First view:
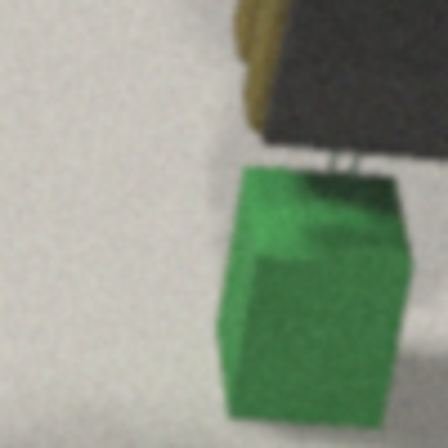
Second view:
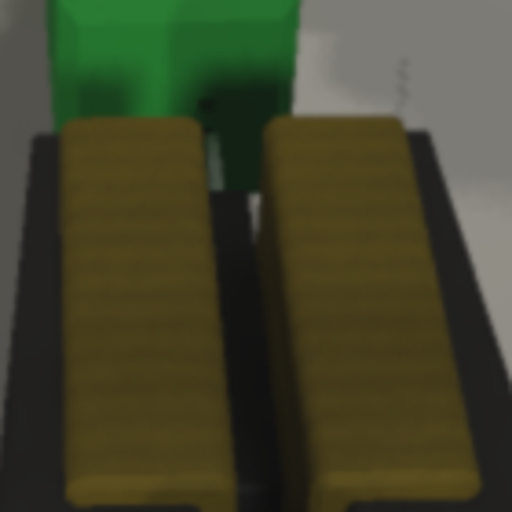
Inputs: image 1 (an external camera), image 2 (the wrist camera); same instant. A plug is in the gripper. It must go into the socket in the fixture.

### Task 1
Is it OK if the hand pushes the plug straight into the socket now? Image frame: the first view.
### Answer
Yes. It's lined up and straight, so slide it straight in.
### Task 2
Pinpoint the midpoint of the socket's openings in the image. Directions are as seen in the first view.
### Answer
(336, 196)
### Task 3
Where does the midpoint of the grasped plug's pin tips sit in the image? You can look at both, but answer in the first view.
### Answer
(341, 173)
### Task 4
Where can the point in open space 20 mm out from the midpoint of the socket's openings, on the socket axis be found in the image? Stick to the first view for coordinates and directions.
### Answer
(364, 46)
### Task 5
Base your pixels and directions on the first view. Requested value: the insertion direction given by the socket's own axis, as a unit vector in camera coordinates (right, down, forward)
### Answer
[-0.10, 0.87, 0.48]
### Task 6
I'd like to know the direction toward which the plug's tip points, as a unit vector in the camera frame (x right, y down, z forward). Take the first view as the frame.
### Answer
[-0.12, 0.85, 0.51]
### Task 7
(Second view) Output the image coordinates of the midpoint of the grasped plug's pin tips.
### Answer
(210, 153)
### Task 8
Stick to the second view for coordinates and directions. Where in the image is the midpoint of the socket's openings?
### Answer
(206, 121)
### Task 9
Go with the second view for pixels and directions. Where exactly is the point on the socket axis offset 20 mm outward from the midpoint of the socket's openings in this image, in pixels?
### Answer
(240, 336)
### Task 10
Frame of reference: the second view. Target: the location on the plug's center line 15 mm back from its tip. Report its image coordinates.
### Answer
(227, 319)
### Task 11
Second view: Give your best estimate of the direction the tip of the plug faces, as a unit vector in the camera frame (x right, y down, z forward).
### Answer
[-0.04, -0.58, 0.81]
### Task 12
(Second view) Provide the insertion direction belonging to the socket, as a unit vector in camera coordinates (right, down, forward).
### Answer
[-0.08, -0.56, 0.83]
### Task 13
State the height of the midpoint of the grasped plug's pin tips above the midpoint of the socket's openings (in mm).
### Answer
3.1
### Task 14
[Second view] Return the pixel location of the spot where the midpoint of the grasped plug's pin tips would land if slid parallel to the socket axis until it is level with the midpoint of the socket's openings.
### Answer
(206, 122)
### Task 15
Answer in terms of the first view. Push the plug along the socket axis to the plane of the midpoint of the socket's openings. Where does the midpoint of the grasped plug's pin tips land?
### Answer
(337, 196)
